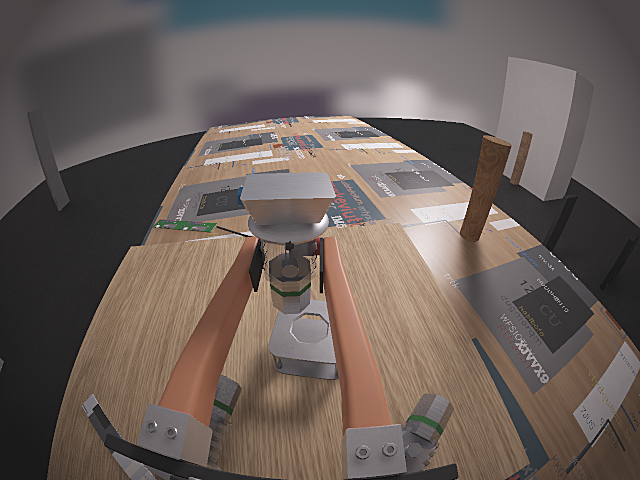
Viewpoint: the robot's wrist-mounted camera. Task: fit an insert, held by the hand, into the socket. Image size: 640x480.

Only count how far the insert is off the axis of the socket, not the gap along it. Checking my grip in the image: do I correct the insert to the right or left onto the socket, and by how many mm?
Right, 11.3 mm
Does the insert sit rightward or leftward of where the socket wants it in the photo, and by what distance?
Leftward, 11.3 mm
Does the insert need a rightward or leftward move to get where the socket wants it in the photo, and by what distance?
Rightward, 11.3 mm
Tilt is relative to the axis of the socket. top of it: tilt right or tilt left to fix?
left
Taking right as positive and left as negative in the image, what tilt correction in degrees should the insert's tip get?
2.9°
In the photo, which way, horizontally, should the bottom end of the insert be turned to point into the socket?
Right
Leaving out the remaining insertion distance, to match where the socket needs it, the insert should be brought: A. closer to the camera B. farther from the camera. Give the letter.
A
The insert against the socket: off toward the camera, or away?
away
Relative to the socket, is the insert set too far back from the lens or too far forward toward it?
Too far back from the lens, 4.2 mm.
